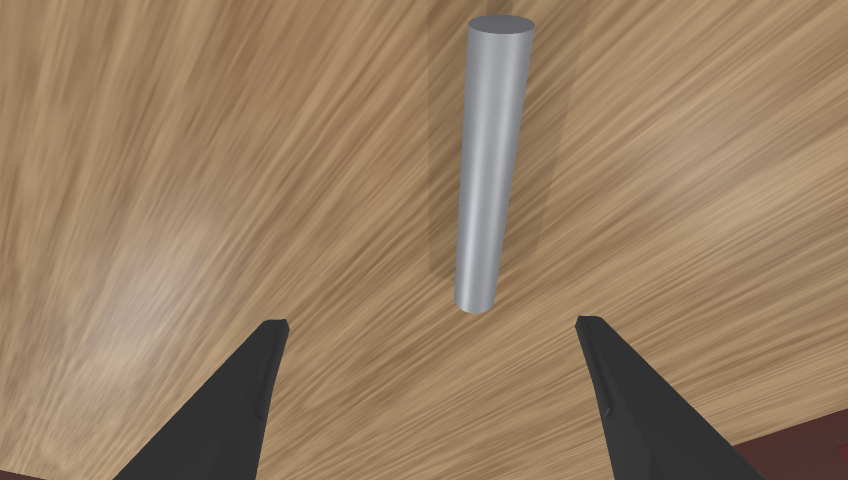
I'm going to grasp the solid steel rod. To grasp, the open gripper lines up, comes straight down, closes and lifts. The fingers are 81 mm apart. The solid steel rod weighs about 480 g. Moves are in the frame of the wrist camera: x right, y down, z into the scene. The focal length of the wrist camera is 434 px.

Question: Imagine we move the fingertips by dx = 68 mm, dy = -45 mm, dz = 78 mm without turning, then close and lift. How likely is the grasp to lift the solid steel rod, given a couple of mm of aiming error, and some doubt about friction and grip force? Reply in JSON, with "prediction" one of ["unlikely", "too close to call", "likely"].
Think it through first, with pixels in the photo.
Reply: Open fingertips: [488, 193] and [664, 190]
Their height above the table: 11 mm
Way in: a finger hits the solid steel rod at [487, 205].
Answer: {"prediction": "unlikely"}

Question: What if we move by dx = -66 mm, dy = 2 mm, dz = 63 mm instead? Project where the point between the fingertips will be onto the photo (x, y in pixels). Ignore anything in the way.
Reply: [274, 297]

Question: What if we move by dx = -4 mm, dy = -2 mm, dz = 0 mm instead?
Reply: [417, 315]

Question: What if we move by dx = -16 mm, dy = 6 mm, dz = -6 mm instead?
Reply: [372, 350]

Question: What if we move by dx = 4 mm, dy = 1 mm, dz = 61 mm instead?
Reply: [437, 295]

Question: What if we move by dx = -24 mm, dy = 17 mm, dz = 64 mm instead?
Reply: [372, 333]

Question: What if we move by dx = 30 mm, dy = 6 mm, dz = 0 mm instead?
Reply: [537, 342]

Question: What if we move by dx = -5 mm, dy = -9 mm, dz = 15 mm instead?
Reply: [413, 283]

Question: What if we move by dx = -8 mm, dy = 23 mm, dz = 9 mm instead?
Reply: [406, 391]
